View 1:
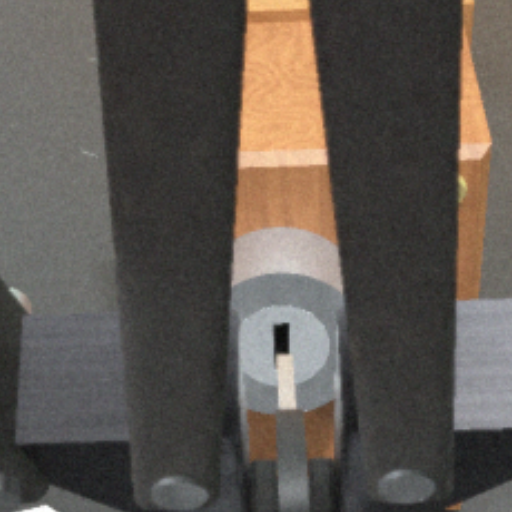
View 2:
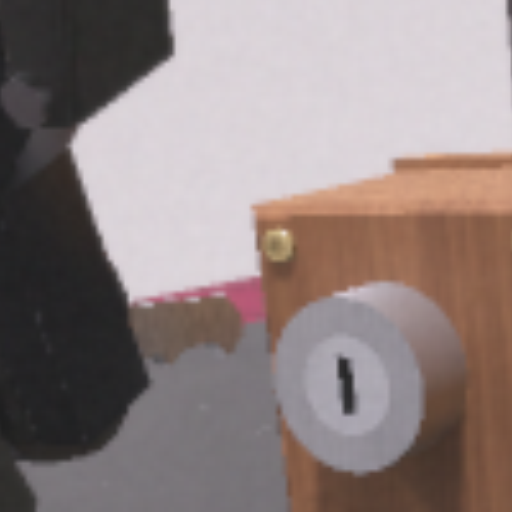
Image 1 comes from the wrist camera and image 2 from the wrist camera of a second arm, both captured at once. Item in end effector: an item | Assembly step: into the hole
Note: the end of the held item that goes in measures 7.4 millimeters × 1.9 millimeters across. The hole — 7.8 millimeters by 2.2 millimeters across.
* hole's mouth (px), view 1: (281, 346)
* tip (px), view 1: (284, 369)
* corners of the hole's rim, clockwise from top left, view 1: (272, 323), (288, 322), (290, 369), (274, 369)
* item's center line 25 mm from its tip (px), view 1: (291, 486)
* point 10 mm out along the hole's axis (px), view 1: (282, 390)
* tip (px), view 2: (236, 324)
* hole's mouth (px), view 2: (347, 386)
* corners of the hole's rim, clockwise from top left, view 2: (336, 356), (350, 357), (357, 415), (343, 414)
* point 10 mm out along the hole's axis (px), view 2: (304, 402)
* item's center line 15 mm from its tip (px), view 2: (158, 335)
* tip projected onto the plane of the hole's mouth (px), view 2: (339, 293)
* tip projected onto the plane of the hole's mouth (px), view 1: (282, 269)
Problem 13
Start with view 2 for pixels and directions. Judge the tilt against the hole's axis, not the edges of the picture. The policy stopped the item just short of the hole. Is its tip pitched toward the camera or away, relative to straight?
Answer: Its tip is pitched away from the camera.
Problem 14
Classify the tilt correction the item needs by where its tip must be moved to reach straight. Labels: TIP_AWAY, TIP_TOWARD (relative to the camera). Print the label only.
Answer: TIP_TOWARD
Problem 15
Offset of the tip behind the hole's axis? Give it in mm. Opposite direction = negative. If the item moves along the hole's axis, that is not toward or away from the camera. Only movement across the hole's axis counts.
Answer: -4
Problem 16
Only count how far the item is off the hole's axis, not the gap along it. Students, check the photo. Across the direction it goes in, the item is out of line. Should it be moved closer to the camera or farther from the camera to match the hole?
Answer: Farther
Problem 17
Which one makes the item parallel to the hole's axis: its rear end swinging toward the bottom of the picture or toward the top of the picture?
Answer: down
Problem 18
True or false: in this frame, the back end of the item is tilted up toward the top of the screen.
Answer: True
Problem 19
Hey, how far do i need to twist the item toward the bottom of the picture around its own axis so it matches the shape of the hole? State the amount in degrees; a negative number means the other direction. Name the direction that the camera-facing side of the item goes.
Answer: 0.0
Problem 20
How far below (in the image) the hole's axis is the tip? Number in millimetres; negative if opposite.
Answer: -12
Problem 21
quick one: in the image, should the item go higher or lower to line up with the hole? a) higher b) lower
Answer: b
